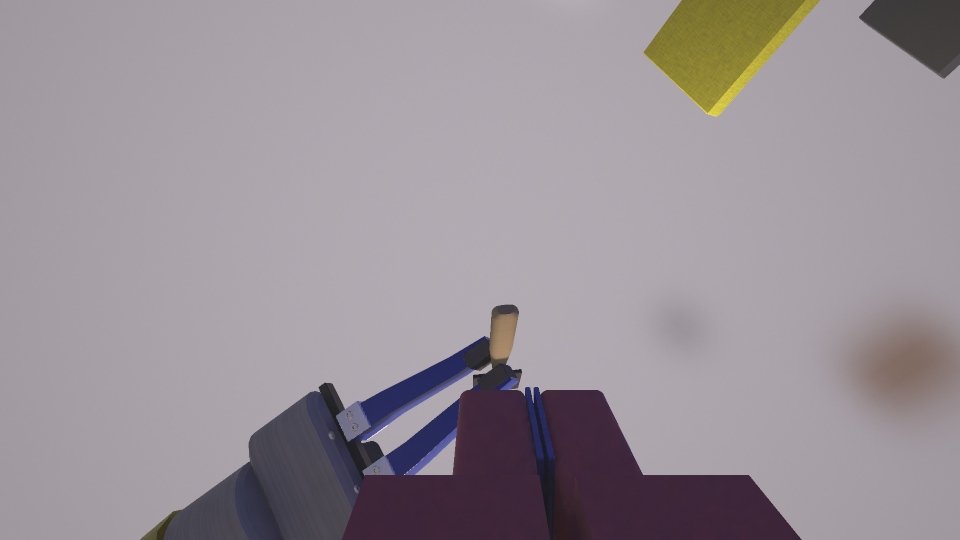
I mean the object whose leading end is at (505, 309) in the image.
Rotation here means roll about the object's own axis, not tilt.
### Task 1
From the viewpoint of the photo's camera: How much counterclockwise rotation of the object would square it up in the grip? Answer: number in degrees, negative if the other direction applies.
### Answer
23
